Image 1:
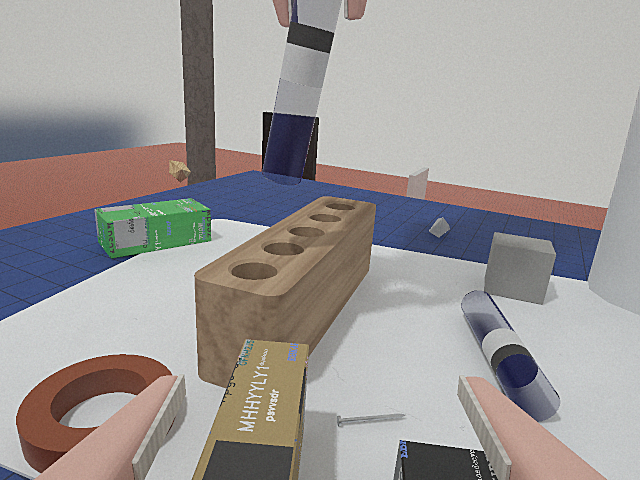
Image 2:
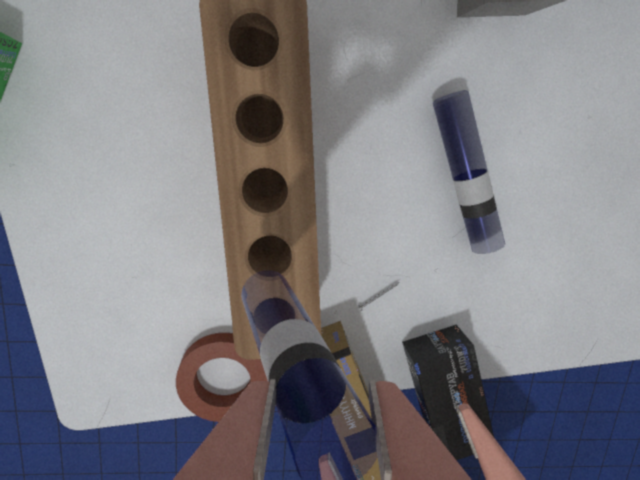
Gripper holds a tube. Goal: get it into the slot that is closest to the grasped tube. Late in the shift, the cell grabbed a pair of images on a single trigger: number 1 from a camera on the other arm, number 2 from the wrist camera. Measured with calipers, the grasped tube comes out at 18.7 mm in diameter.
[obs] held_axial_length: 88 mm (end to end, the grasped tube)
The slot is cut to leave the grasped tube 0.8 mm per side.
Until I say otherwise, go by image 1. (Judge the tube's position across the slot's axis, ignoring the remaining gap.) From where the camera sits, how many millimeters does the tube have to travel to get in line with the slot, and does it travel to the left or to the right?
2.6 mm, to the right

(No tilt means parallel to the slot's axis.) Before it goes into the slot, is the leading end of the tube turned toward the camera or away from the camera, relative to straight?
away

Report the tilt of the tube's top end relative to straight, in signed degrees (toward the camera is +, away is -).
+5.0°

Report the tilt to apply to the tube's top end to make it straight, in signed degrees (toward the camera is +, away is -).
-5.0°

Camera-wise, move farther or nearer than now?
Farther

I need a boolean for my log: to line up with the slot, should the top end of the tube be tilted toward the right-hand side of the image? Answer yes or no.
no
